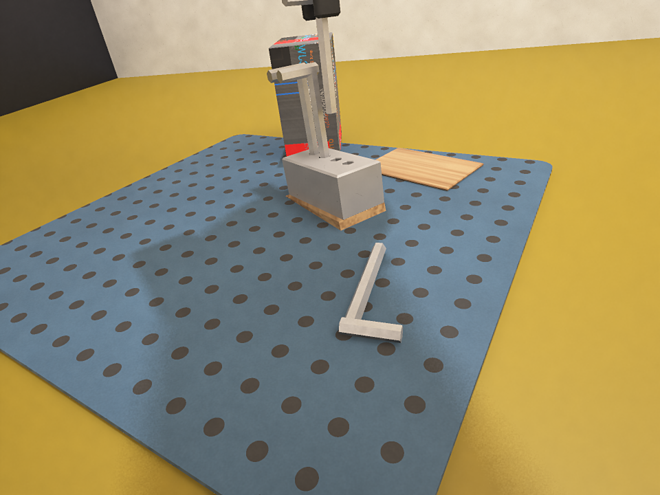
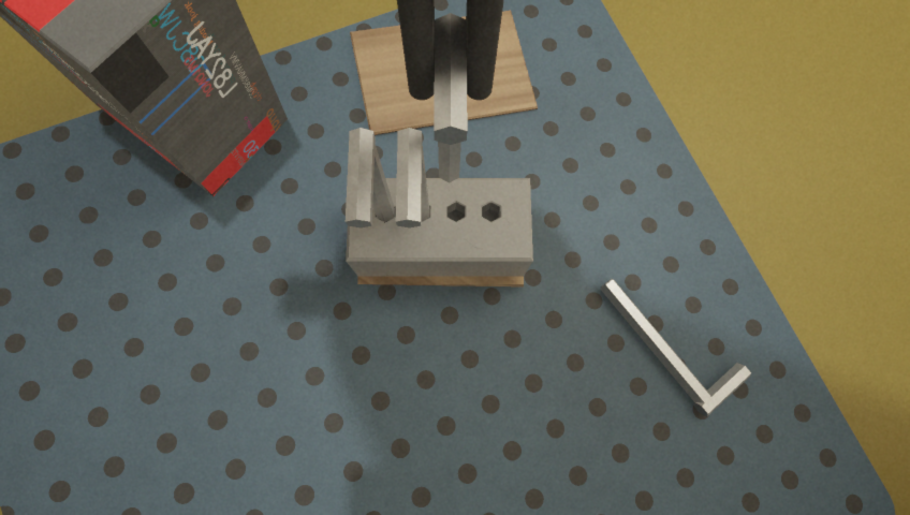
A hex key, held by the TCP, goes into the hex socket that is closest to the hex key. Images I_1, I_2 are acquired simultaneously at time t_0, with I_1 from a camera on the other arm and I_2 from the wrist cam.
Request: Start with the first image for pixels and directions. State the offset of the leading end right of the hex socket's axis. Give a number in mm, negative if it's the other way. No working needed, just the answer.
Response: +1.3
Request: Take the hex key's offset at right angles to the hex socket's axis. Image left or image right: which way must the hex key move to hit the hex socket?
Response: Image left
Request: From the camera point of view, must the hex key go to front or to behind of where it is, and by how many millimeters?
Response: To front, 3.3 mm
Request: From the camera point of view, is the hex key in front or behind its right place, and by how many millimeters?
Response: Behind, 3.3 mm
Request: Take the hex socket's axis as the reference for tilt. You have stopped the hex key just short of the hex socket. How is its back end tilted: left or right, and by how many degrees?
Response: Right, 2°
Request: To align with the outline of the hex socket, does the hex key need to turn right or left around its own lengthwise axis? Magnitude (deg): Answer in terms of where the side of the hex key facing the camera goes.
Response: 0 degrees
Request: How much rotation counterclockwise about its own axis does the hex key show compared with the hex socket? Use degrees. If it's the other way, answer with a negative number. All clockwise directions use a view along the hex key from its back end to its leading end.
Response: 0
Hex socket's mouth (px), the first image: [335, 159]
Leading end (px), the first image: [331, 113]
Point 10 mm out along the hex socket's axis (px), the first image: [333, 141]
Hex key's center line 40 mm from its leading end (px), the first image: [322, 27]
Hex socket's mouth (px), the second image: [455, 211]
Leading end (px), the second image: [449, 172]
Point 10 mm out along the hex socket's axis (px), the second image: [456, 200]
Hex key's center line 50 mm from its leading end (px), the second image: [450, 53]
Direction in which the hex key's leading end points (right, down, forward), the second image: [-0.01, 0.27, 0.96]
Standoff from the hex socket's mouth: 23.9 mm
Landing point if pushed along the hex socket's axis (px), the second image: [449, 203]
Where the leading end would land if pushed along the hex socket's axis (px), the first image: [337, 157]
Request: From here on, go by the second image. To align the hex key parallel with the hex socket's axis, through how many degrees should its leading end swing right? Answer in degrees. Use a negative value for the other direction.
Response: 0
